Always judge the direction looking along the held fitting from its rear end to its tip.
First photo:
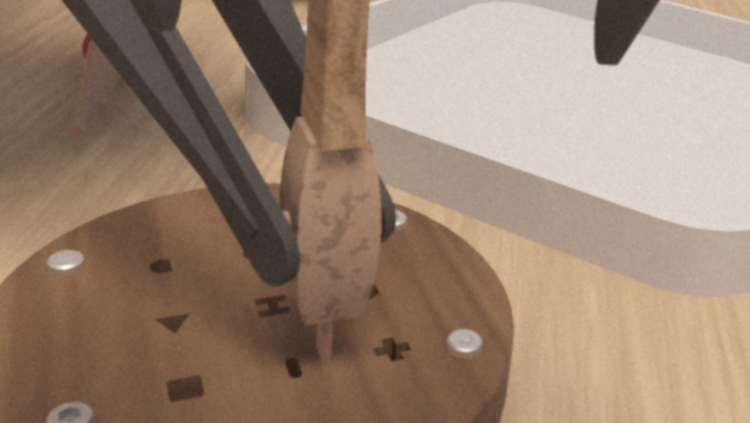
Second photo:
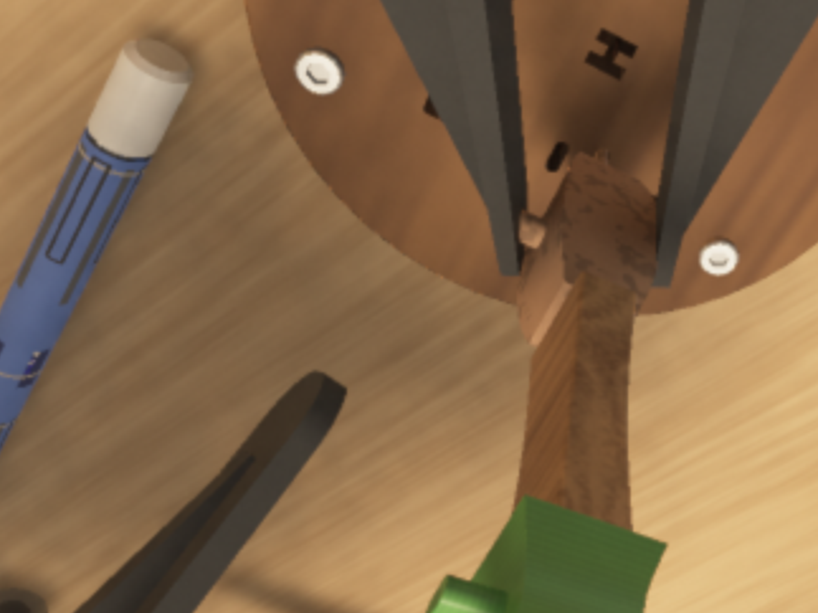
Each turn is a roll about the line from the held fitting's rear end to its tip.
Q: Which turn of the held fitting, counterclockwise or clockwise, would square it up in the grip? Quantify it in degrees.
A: 23° counterclockwise
